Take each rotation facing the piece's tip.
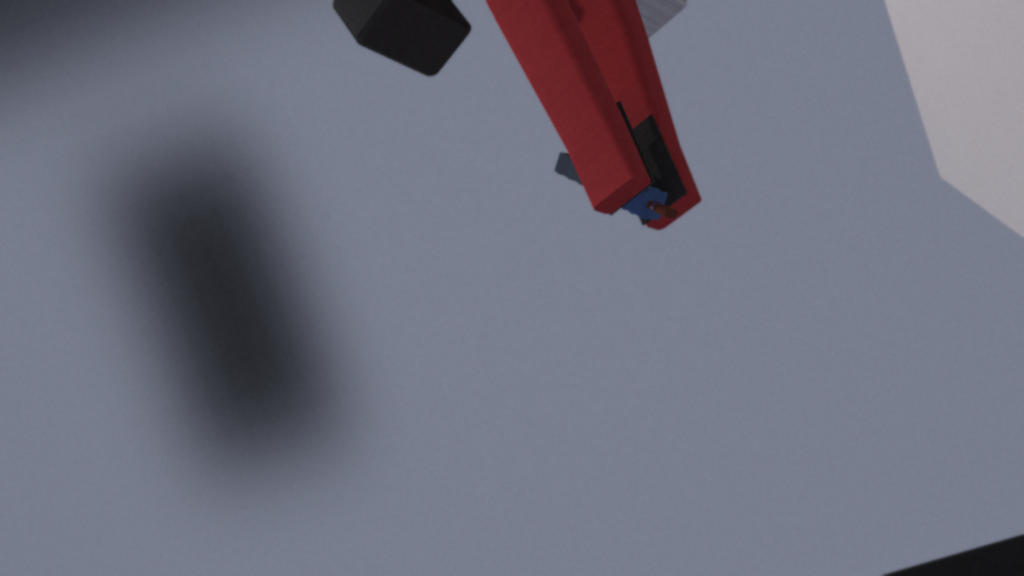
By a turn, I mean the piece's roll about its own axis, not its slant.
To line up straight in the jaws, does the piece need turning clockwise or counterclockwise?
Clockwise
